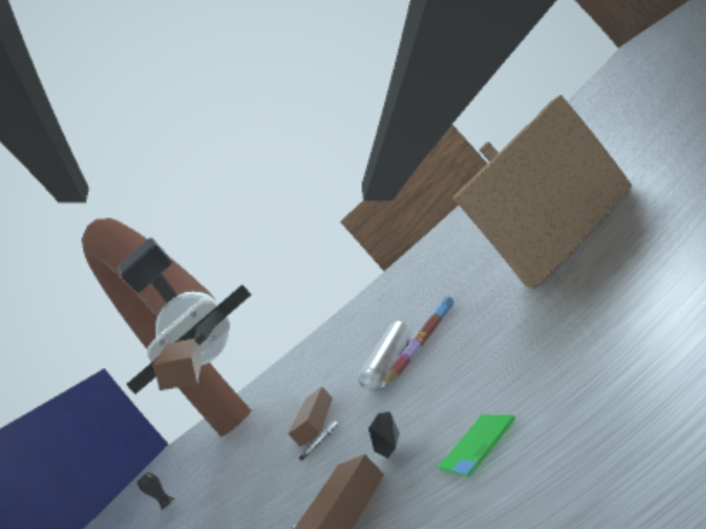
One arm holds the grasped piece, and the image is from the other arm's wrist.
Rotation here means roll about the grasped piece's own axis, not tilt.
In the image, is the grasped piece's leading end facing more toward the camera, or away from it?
Toward

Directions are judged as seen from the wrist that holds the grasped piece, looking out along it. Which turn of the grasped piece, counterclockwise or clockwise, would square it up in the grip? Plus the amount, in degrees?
Clockwise, 29 deg

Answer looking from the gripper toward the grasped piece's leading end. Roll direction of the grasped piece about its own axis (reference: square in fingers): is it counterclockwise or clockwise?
Counterclockwise
